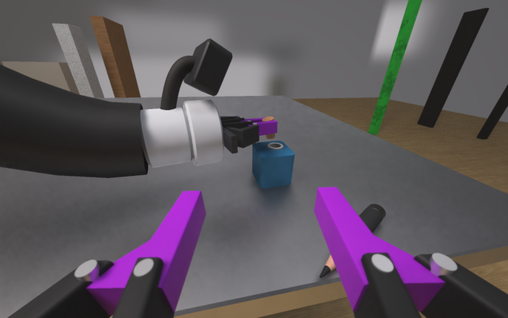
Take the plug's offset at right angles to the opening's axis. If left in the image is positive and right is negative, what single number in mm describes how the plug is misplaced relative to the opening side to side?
+7 mm
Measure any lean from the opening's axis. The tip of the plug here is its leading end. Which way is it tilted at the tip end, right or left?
right
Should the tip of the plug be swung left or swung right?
It should be swung left.
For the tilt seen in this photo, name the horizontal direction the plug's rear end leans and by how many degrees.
Left, 11°
